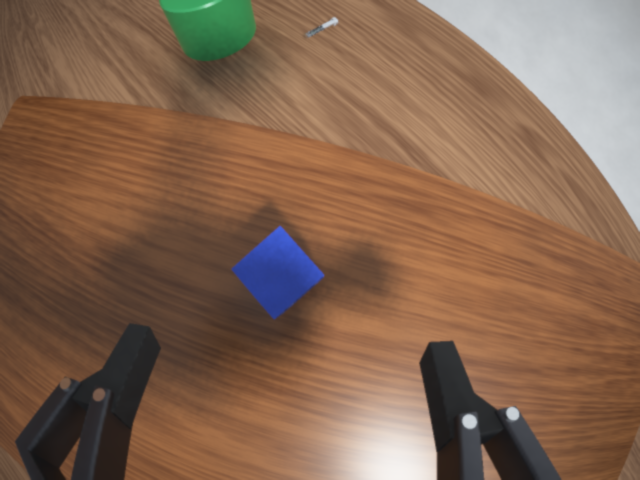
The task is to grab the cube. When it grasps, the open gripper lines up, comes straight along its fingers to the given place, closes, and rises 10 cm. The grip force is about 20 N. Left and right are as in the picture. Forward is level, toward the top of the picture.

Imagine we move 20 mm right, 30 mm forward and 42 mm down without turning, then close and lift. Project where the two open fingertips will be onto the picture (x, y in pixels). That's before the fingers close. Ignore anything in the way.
(234, 268) and (432, 275)

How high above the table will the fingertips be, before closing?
13 mm

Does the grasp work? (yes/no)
yes

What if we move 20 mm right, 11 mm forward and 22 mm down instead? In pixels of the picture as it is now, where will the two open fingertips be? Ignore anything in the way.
(223, 308) and (450, 314)
